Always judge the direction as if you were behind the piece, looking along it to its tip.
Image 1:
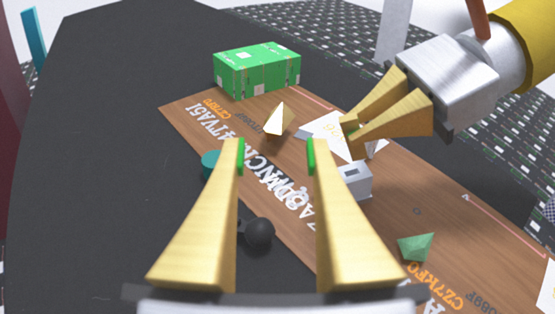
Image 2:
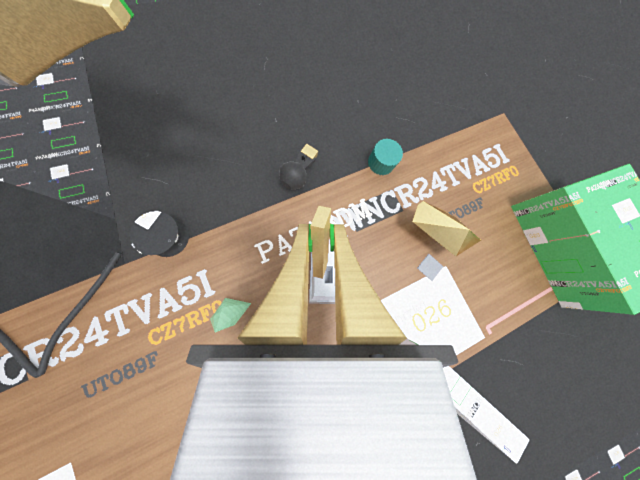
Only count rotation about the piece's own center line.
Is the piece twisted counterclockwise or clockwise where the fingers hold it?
clockwise

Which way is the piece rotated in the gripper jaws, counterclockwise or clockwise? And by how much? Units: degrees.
clockwise, 16°

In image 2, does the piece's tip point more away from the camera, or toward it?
away
